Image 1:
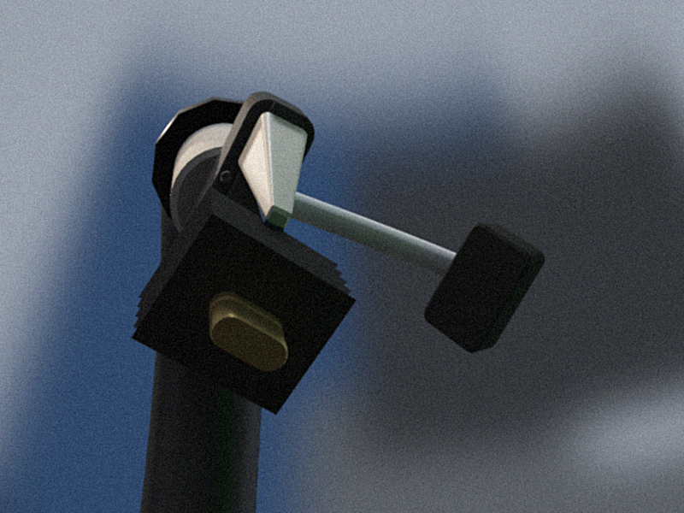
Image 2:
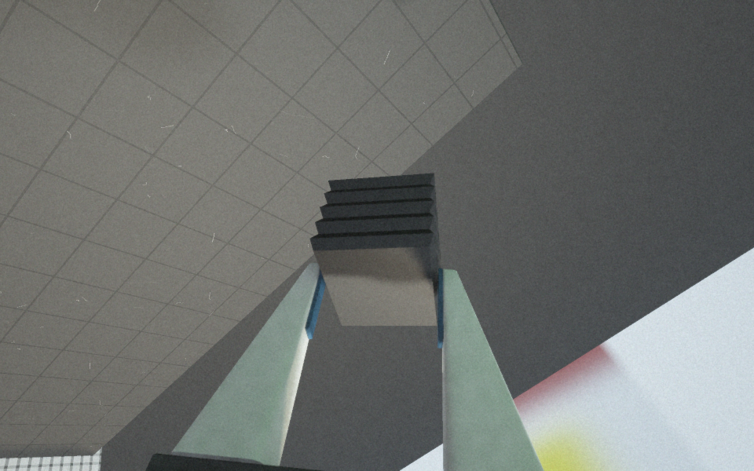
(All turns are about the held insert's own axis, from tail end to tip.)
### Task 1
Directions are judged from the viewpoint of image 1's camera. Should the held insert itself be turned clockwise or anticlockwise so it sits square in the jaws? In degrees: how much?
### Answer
Anticlockwise, 7 degrees
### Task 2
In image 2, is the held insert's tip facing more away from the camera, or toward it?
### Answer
Away
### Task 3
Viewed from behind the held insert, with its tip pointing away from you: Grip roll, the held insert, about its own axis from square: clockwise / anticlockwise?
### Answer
Anticlockwise
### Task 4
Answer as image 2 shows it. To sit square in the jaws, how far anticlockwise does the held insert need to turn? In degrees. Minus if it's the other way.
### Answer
-7
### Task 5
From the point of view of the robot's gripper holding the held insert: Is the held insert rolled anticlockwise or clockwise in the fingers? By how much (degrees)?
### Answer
Anticlockwise, 7 degrees
